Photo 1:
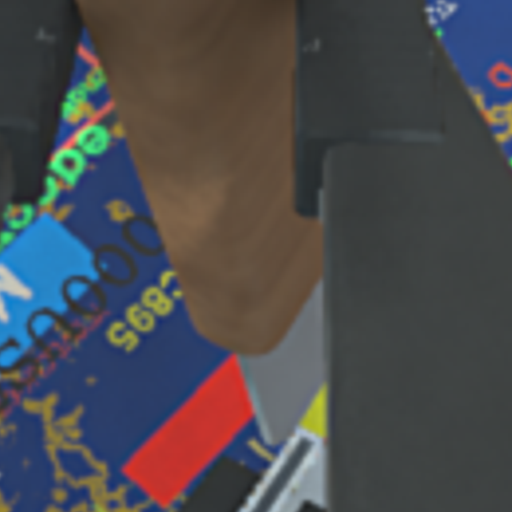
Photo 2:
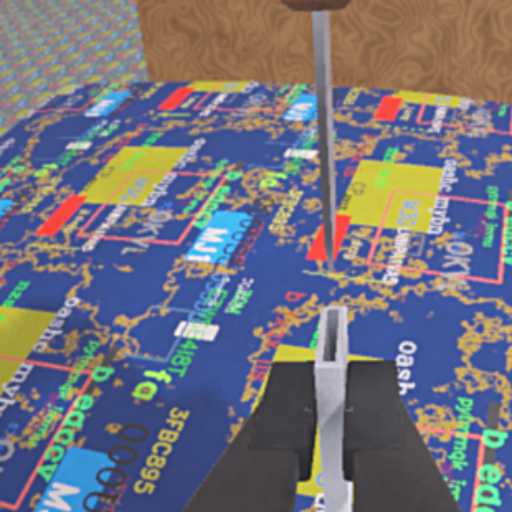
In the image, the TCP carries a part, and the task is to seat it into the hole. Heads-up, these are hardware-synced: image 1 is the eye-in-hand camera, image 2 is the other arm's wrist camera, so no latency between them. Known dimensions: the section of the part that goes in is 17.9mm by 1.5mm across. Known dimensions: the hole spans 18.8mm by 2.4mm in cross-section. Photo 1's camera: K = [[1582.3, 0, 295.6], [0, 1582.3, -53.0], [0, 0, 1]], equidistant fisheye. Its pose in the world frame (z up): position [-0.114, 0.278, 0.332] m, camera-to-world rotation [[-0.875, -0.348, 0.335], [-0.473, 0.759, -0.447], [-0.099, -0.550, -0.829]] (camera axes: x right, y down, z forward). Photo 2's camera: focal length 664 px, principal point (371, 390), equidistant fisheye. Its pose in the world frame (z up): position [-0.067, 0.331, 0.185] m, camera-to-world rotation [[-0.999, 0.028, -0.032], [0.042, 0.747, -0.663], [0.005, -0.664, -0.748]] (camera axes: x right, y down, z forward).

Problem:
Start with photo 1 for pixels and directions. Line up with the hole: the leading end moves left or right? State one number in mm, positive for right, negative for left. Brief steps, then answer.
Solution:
Leading end at (305, 410), hole at (277, 486)
Gap along the axis ≈ 12.5 mm
Pushed straight in, it lands at (305, 446)
Its miss has a component of 28.4 px right
Scale that way ≈ 6.61 px/mm
Offset = 28.4 / 6.61 = 4.3 mm
=> -4.3

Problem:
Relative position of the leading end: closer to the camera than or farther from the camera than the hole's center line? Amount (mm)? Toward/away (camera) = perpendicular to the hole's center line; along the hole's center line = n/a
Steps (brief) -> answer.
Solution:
Photo 1: leading end at (305, 410), hole at (277, 486)
Photo 2: leading end at (331, 256), hole at (331, 333)
Let g be the gap along the axis, d the offset away from photo 1's camera, and s the offset to the right in photo 1
s ≈ 4.3 mm
In photo 1 it looks 11.1 mm out along the axis: 0.41 g + 0.91 d - 0.02 s = 11.1
In photo 2 it looks 14.8 mm out along the axis: 0.85 g + 0.47 d + 0.25 s = 14.8
Solving: g = 12.5 mm, d = 6.7 mm
=> Farther, 6.7 mm

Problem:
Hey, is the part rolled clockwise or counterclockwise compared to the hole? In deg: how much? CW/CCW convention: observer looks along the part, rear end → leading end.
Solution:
0°

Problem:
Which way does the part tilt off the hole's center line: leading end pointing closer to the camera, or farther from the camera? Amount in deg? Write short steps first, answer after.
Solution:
If it were straight, the part would be seen about 27° from end-on
It's seen about 20° from end-on
Its rear end leans 27 - 20 = 7° closer to the camera, so its leading end points farther from the camera
=> Farther, 7°

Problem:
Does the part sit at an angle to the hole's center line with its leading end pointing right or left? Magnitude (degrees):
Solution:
Right, 5°

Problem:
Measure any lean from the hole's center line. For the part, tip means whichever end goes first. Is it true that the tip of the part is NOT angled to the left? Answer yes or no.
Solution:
yes
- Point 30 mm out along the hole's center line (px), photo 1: (274, 396)
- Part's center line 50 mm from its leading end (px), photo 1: (272, 271)
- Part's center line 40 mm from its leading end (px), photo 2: (323, 53)
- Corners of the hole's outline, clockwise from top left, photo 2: (327, 309), (339, 309), (335, 361), (322, 361)
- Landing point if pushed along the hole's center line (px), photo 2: (334, 312)

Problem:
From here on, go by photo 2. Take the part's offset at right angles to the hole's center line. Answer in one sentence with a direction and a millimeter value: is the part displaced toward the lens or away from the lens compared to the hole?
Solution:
It is displaced 7.9 mm away from the lens.
